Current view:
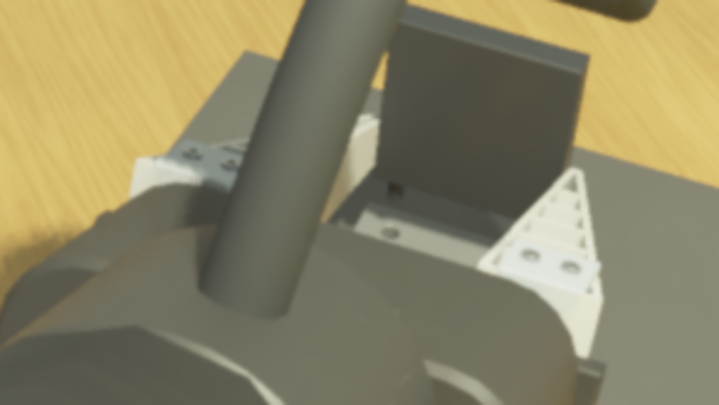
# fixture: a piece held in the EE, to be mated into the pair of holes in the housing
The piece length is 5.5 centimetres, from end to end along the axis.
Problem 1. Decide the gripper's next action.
It's lined up and straight, so guide it straight in.

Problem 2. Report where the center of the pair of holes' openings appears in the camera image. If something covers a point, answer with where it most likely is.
[458, 252]

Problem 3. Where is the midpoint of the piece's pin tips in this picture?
[463, 218]

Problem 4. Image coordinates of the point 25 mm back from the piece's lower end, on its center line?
[475, 138]

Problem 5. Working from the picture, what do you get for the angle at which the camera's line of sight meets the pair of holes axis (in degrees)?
48

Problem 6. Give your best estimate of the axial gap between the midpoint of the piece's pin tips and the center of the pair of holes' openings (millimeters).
11.1

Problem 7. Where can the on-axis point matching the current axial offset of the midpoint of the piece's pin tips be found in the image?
[463, 218]

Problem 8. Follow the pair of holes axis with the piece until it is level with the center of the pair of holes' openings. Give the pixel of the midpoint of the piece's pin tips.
[458, 252]
